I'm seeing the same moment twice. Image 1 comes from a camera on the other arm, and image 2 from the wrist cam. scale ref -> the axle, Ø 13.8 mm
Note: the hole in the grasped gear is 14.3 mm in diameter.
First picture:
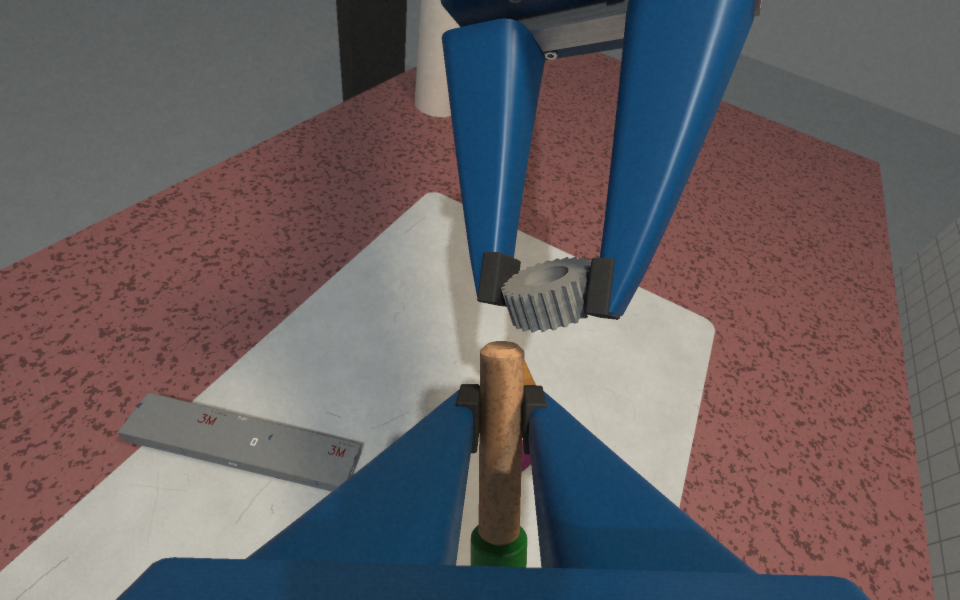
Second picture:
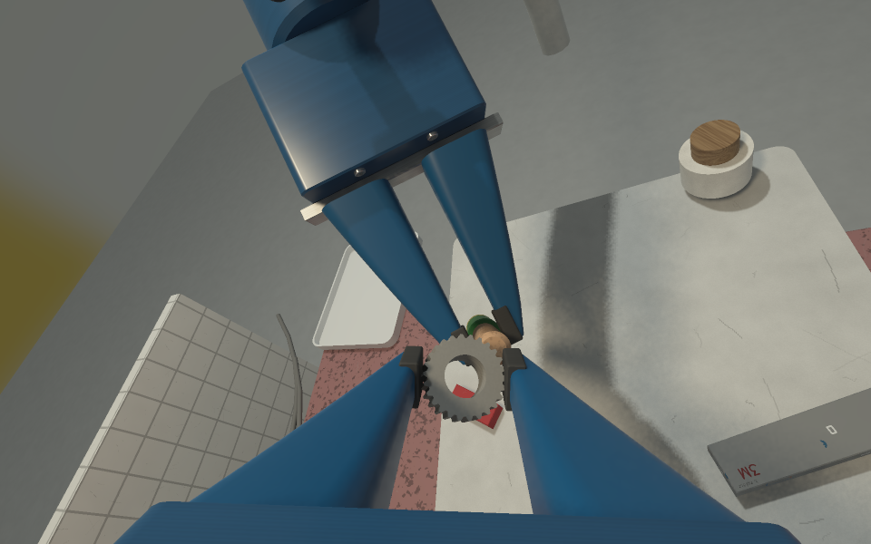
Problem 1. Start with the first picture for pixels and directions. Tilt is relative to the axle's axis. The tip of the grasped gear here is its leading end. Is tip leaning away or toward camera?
away
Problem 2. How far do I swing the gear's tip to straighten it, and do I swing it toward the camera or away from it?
12.1°, toward the camera
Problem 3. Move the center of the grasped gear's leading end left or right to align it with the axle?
left
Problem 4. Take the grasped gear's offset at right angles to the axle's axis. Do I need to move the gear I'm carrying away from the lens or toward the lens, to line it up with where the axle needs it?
I need to move it toward the lens.
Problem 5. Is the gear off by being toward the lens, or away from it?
Away from the lens, 3.9 mm.
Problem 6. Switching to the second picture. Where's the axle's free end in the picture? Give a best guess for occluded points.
(494, 349)
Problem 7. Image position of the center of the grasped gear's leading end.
(459, 380)
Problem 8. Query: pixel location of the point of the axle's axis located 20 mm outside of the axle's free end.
(498, 355)
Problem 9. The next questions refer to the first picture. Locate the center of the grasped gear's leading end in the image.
(555, 309)
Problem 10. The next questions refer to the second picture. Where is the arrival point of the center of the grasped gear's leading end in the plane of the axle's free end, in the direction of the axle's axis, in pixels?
(459, 375)
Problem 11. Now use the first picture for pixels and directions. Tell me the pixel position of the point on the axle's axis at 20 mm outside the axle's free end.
(503, 281)
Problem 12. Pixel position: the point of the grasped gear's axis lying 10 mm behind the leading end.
(547, 280)
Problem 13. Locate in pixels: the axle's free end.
(502, 345)
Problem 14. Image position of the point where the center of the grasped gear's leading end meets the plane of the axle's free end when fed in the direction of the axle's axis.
(554, 343)
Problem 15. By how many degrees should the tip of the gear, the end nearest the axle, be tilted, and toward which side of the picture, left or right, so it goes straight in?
17.2° to the left
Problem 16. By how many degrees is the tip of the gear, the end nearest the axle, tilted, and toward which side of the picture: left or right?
17.2° to the right
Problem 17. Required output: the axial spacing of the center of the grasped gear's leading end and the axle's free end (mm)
10.9
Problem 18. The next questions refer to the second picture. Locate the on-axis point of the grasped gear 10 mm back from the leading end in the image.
(464, 376)
